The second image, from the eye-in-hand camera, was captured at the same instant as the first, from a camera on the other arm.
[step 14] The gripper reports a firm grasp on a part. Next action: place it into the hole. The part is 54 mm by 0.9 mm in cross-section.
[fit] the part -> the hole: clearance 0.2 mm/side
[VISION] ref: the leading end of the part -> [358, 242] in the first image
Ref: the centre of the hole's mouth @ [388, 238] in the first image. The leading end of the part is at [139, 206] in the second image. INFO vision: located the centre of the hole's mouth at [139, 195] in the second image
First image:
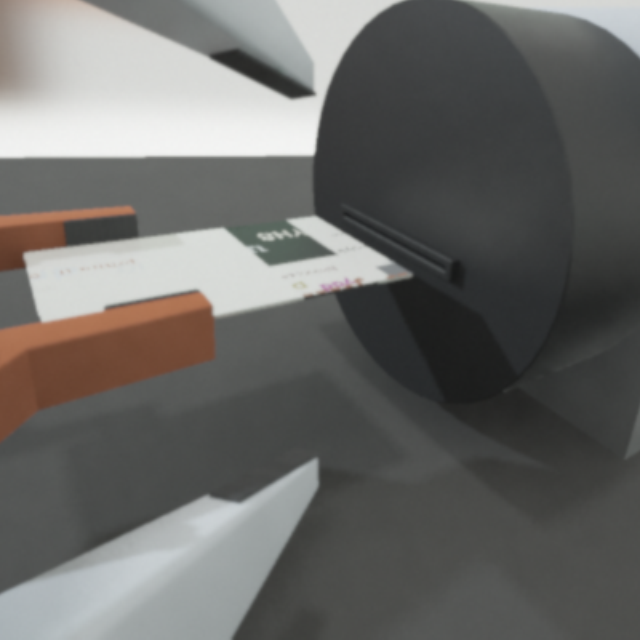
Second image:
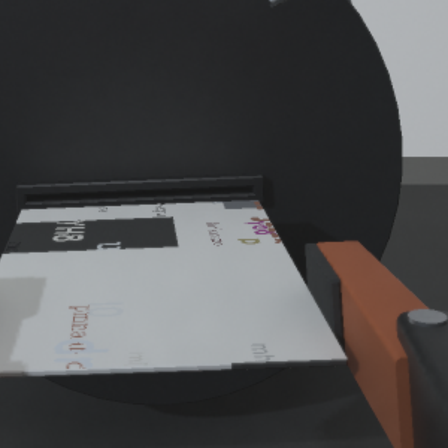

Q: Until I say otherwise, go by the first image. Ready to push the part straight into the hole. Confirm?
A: Yes. It's lined up and straight, so guide it straight in.
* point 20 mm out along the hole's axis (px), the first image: [333, 247]
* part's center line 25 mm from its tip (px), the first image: [284, 255]
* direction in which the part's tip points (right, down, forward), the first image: [0.82, -0.15, 0.55]
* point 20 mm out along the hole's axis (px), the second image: [140, 217]
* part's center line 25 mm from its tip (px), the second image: [141, 238]
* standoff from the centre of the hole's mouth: 11.1 mm
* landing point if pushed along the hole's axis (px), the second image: [139, 194]
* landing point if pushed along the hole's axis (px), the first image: [387, 238]
